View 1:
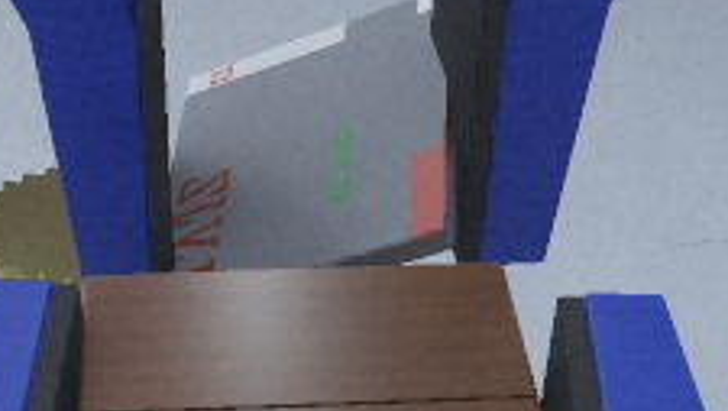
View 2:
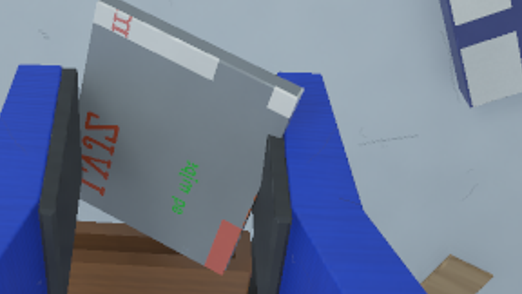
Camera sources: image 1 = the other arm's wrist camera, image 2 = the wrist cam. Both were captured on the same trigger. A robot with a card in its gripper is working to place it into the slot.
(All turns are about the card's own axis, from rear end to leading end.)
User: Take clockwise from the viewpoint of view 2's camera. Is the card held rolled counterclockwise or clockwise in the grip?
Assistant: Clockwise
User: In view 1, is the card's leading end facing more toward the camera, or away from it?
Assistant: Toward
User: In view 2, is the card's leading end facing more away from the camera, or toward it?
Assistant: Away
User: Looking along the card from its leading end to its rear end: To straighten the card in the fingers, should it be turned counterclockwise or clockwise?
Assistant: Clockwise
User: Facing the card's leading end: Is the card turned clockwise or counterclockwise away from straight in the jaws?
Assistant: Counterclockwise
